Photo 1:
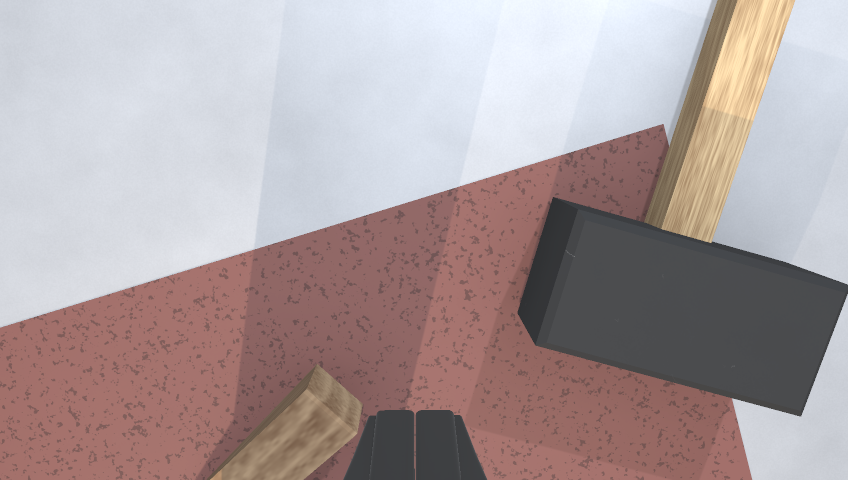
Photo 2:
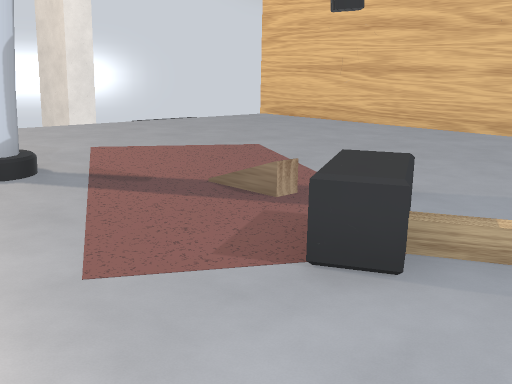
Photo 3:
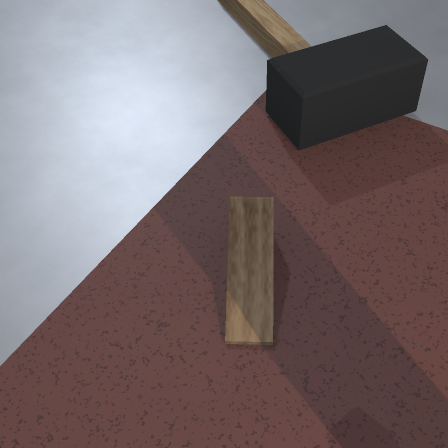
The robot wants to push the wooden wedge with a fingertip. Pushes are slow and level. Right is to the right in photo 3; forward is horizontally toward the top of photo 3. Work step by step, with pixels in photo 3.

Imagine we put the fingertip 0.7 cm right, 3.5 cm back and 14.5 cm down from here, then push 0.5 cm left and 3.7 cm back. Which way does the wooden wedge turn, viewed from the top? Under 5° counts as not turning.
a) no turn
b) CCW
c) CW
Center of mass: (250, 256)
Path: (260, 198) to (254, 238)
Looking along the push, its line passes 0.1 cm left of the center of mass.
That leaves almost no lever to turn it.
Answer: a
